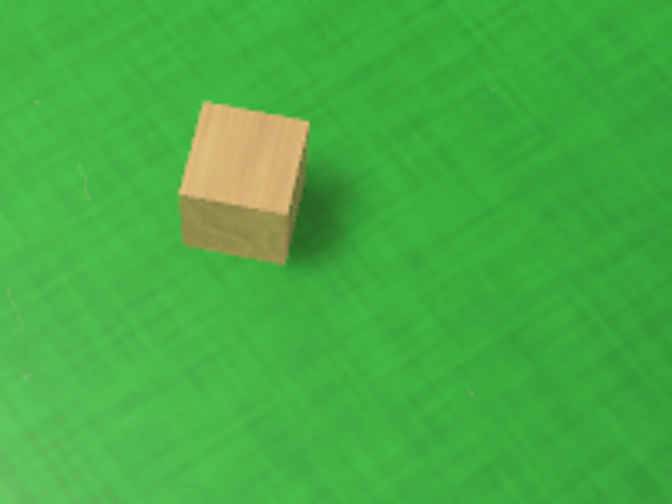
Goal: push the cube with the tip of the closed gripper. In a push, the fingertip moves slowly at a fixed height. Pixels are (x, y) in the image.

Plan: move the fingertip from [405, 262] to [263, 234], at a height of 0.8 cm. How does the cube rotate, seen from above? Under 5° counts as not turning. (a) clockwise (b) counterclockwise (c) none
a
